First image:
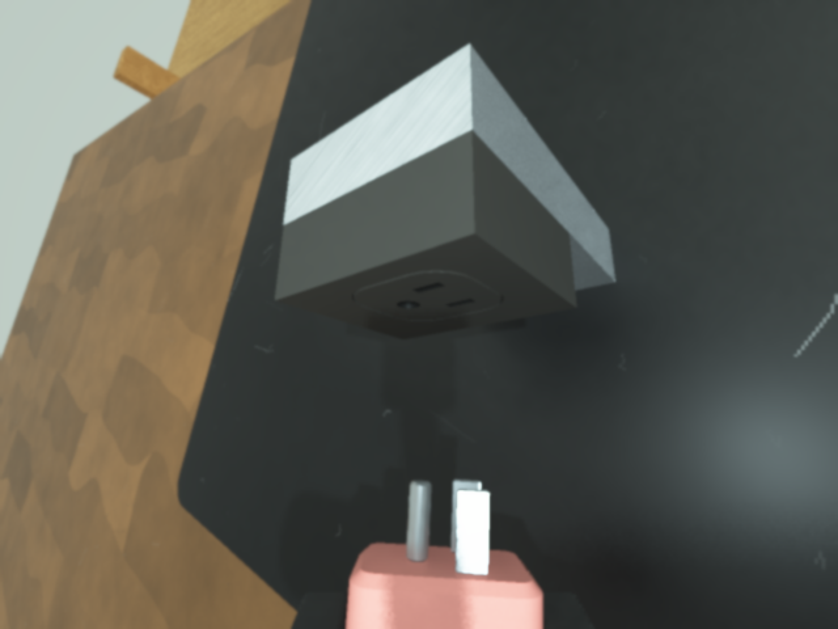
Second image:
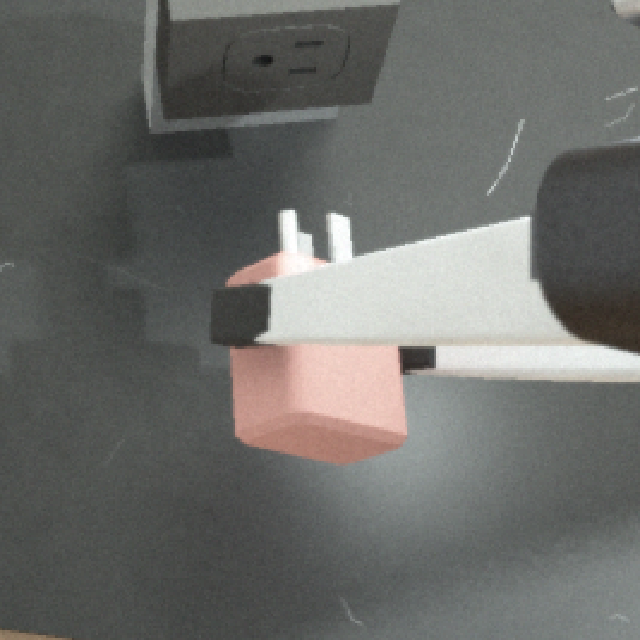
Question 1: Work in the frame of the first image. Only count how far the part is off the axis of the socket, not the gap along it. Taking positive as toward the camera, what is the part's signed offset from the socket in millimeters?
-8 mm
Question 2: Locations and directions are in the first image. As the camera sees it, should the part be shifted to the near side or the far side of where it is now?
the near side
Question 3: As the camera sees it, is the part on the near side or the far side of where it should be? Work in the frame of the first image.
the far side
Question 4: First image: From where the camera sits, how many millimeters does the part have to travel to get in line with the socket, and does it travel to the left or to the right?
5 mm, to the left
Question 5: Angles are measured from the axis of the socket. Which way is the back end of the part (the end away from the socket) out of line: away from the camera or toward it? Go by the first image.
Away from the camera
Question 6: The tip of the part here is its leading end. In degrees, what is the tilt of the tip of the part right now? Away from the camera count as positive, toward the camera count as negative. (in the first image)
-5°
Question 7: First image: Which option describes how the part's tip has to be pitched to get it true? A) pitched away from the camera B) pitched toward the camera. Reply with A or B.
A
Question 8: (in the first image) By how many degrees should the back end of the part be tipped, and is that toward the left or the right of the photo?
3°, toward the right.
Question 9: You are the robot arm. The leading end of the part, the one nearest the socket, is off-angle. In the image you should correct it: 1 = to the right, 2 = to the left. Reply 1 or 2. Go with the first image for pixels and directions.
2
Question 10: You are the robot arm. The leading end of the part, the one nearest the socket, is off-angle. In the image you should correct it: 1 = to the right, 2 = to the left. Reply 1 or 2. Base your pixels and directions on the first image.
2
